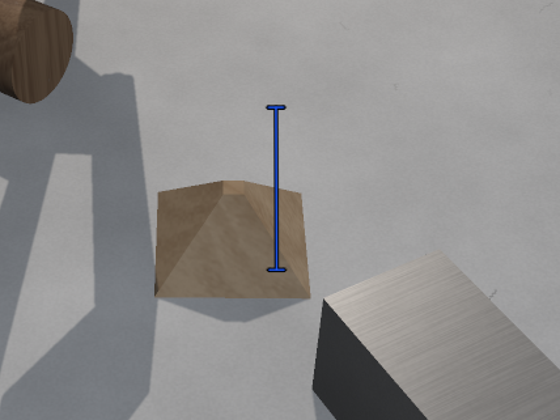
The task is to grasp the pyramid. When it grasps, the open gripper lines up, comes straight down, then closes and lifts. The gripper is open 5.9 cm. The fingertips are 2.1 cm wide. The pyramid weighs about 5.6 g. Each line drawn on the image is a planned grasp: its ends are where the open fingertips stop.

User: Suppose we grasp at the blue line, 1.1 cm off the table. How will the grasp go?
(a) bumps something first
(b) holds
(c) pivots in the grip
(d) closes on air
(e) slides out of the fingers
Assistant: e
